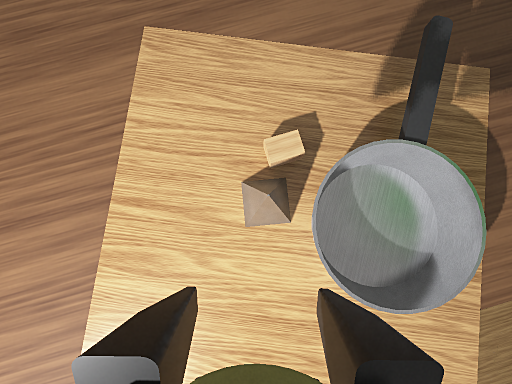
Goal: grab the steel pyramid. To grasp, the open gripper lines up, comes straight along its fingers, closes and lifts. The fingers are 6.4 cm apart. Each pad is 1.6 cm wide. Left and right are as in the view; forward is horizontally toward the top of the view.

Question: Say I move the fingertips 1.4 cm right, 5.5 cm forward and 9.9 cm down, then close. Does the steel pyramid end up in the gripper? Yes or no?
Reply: No
